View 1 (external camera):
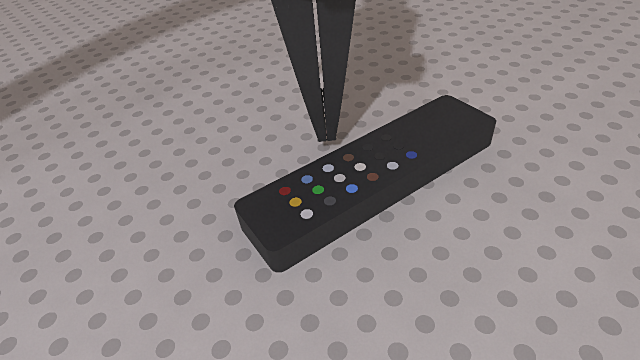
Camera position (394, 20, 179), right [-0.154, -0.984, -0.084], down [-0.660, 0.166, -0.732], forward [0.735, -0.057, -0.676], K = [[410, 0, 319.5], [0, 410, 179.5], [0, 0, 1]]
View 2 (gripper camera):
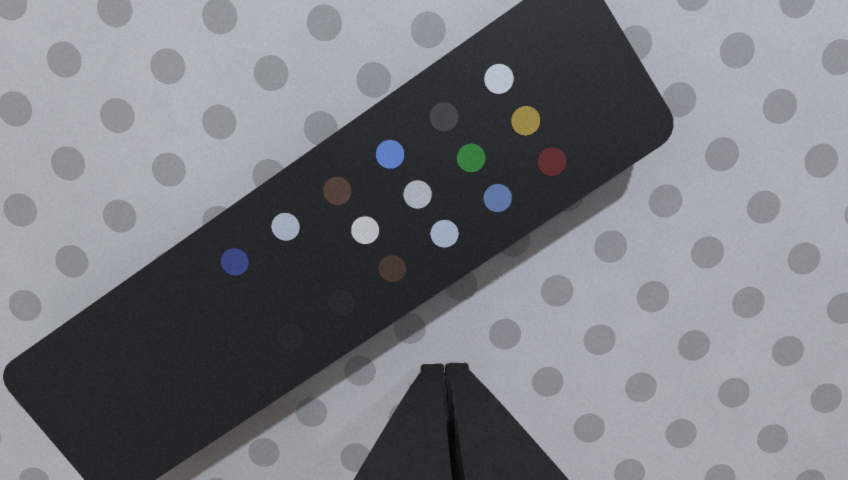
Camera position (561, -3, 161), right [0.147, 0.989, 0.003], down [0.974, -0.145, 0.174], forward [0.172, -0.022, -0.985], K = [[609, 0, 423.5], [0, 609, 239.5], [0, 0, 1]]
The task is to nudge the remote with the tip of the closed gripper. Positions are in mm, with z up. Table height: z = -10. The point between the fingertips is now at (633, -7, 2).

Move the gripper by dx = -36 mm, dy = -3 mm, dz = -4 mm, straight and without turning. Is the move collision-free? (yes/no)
no
